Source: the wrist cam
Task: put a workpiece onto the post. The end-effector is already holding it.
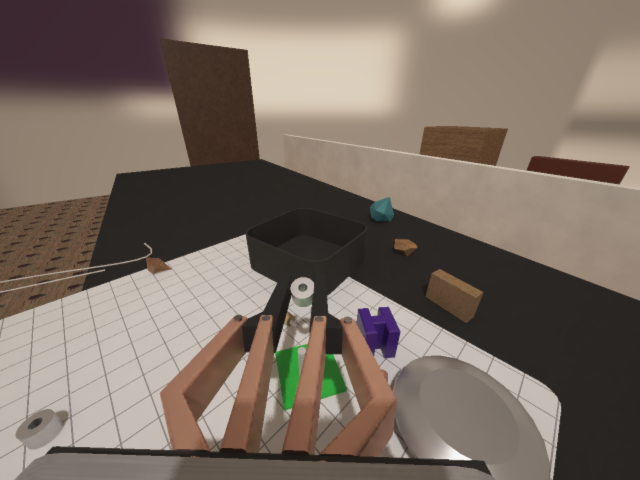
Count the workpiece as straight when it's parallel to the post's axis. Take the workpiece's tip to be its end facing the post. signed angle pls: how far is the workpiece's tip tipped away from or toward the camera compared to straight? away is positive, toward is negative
+20.3°
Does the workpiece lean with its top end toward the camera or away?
toward
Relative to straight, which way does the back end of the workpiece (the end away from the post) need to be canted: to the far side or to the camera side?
Far side
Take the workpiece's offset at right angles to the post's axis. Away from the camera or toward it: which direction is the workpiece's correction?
Toward the camera.
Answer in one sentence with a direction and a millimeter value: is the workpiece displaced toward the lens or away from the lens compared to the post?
It is displaced 20.3 mm away from the lens.
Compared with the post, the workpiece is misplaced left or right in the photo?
Right
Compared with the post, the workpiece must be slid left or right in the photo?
Left
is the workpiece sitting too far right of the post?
yes
